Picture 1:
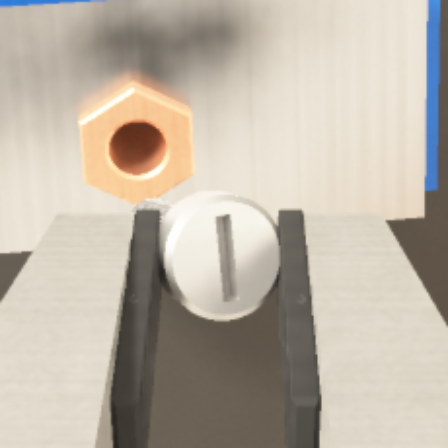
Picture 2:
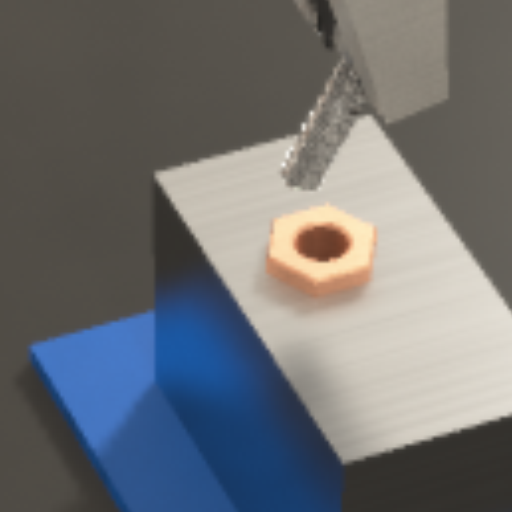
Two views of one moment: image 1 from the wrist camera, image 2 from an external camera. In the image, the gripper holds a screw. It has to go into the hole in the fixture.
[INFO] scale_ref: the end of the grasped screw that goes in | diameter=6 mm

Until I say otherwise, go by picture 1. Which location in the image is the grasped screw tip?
(151, 222)
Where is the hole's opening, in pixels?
(137, 149)
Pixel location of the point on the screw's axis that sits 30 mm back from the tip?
(224, 256)
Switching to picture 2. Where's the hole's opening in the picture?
(321, 241)
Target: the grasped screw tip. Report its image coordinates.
(299, 178)
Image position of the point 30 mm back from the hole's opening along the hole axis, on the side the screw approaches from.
(326, 70)
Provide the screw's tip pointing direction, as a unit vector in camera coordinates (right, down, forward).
[-0.36, 0.60, 0.71]
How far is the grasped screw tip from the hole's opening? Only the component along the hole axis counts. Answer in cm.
1.34 cm
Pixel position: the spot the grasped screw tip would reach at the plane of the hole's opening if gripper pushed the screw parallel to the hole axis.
(297, 253)
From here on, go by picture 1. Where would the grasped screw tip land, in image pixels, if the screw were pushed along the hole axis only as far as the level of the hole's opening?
(147, 178)
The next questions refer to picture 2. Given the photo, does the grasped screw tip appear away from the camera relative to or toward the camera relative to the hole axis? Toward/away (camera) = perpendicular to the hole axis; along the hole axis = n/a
Toward
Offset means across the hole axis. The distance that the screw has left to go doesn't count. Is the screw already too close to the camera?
Yes
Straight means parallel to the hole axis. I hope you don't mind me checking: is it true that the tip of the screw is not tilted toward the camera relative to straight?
Yes
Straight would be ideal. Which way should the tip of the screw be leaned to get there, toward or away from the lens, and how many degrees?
Toward the lens, 3°
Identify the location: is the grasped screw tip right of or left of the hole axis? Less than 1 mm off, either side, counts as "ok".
Left
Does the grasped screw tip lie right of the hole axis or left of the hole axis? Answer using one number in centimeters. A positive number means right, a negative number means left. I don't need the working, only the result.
-0.33
